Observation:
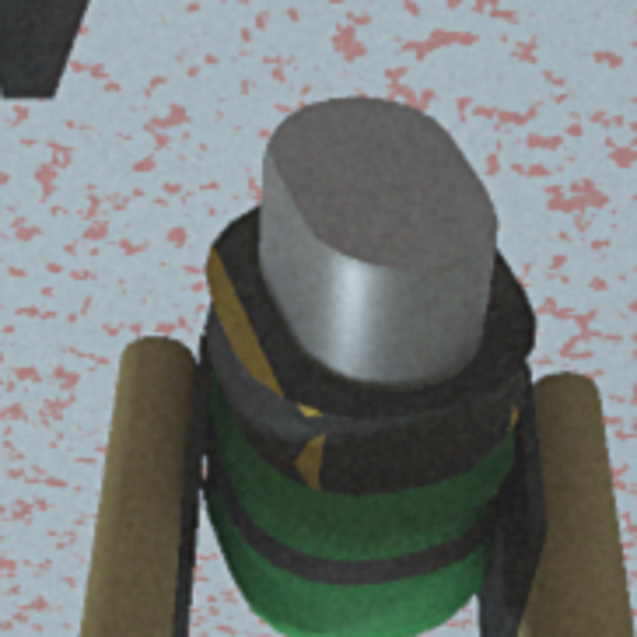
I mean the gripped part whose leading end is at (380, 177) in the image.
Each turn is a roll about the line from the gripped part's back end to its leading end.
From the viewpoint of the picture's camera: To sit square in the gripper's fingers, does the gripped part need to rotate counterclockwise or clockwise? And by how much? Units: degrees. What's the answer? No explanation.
clockwise, 20°
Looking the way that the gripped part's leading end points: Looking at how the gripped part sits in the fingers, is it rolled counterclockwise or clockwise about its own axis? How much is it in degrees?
clockwise, 20°
